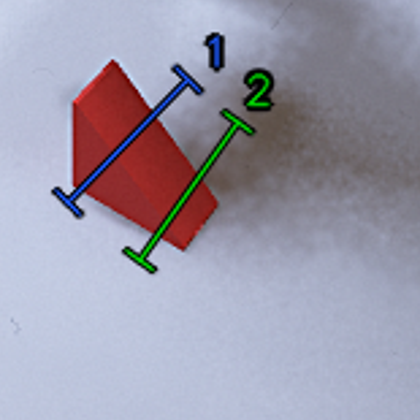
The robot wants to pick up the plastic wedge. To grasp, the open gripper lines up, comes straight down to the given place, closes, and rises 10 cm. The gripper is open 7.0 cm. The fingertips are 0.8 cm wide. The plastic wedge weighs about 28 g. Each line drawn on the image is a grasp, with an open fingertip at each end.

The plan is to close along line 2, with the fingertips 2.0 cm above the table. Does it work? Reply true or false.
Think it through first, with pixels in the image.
Open fingertips: [139, 260] and [238, 122]
Way in: clear.
Between the pads: nothing. They close 0.7 cm short of it.
Answer: false
